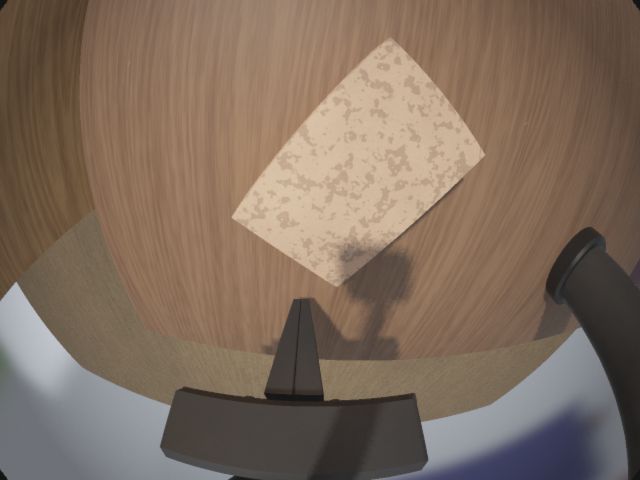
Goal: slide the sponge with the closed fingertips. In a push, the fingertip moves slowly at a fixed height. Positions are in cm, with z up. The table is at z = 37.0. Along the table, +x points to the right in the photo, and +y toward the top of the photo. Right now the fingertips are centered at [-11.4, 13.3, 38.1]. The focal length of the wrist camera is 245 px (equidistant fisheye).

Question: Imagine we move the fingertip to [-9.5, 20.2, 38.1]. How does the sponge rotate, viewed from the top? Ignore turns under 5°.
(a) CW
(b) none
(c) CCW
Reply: b

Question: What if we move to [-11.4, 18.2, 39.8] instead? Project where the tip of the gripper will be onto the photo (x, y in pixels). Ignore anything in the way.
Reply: [294, 257]

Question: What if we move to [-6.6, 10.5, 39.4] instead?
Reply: [372, 341]

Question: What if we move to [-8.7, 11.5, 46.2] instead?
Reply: [351, 434]
